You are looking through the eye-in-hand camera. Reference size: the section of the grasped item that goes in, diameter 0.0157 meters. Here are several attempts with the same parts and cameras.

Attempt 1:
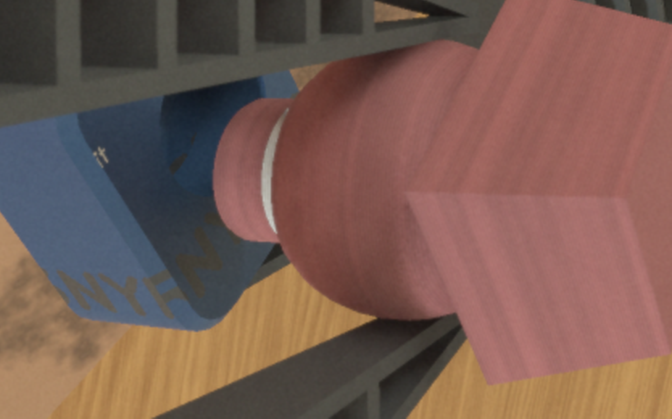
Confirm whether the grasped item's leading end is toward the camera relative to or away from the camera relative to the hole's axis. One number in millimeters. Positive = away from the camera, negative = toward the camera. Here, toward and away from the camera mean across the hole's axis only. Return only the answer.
2
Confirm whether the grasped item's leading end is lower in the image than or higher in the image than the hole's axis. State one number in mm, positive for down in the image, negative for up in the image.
6

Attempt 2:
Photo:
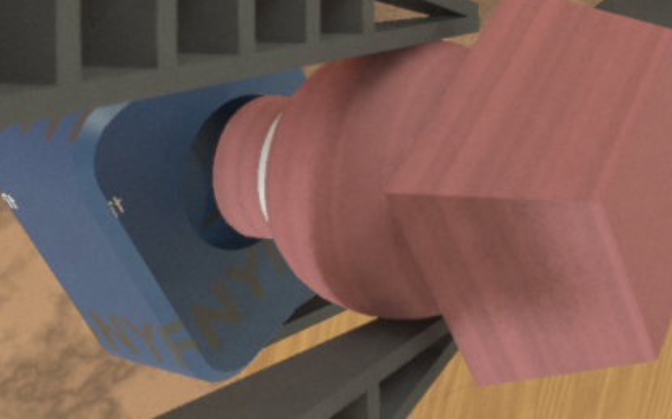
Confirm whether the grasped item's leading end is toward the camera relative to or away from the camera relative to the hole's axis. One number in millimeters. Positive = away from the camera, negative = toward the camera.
-2
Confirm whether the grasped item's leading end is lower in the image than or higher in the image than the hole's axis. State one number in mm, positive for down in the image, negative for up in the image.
-1

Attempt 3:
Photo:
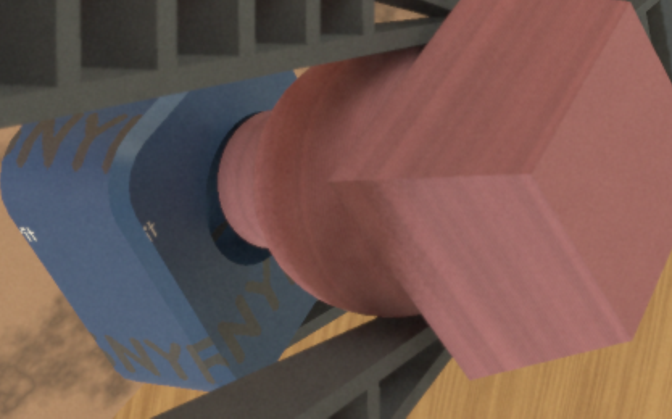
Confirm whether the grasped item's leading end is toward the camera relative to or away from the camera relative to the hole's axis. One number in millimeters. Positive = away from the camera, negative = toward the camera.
-1
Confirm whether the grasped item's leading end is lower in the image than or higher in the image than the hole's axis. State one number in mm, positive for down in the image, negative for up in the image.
-1

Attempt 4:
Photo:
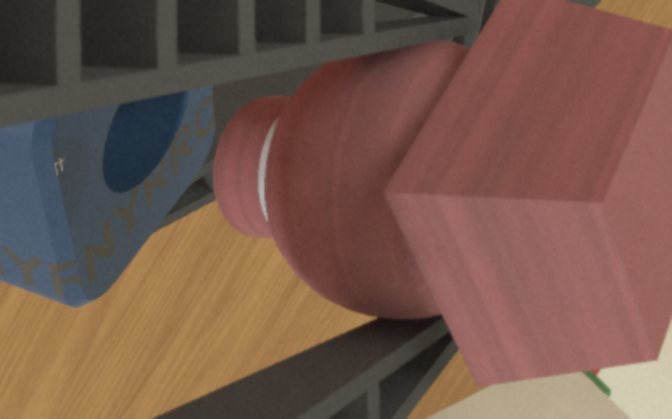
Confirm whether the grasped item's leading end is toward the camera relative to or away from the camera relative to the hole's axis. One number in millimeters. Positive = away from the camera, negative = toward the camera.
-6

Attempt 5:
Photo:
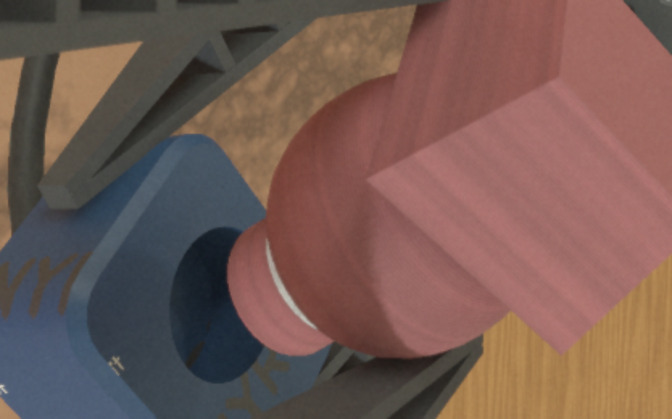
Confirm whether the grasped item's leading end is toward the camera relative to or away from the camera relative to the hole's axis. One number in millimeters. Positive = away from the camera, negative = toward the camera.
-4
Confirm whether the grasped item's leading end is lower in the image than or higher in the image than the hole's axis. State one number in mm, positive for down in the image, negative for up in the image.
-1

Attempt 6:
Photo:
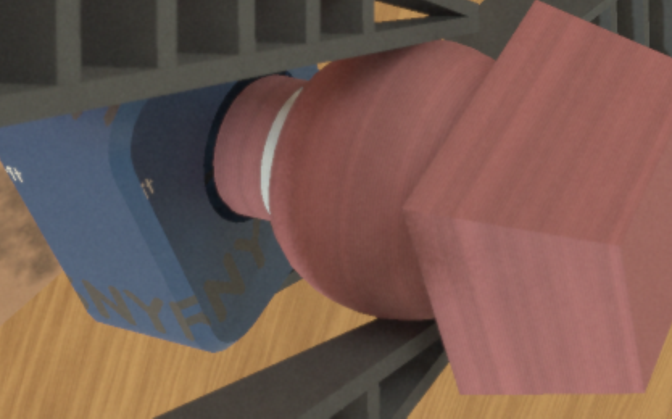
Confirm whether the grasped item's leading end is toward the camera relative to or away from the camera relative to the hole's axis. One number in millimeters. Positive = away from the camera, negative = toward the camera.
0
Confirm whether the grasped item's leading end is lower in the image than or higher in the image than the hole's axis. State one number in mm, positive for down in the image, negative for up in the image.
0

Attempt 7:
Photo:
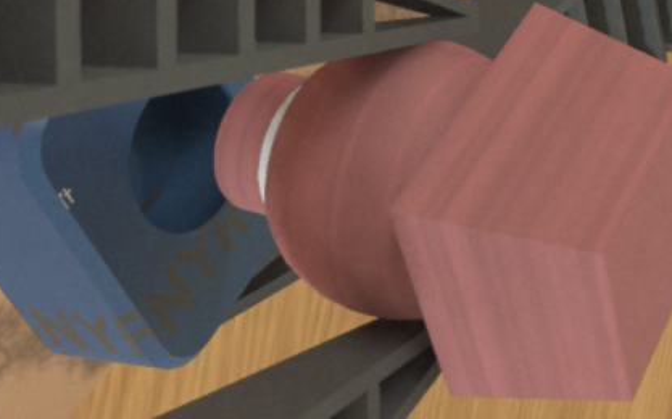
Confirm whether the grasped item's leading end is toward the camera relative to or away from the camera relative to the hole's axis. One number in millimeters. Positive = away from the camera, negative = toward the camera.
4
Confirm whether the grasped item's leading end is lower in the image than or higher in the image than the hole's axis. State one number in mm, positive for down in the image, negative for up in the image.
-2
